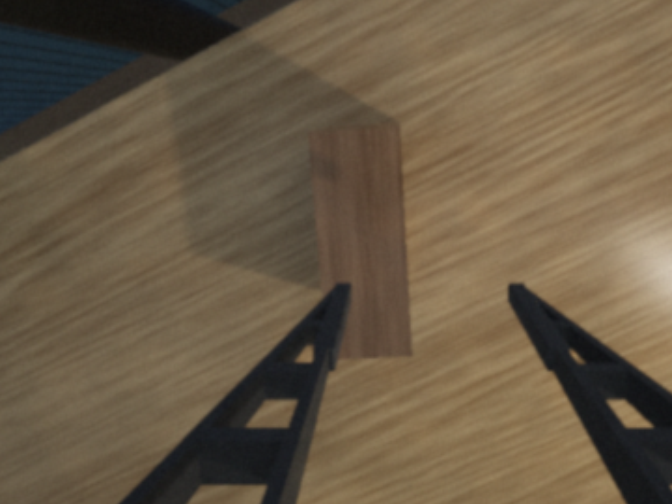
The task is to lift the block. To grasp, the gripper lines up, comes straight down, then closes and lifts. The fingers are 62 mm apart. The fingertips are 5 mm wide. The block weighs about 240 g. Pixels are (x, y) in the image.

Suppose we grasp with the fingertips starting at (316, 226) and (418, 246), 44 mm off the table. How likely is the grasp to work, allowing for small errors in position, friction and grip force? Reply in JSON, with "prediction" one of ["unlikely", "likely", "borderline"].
{"prediction": "likely"}
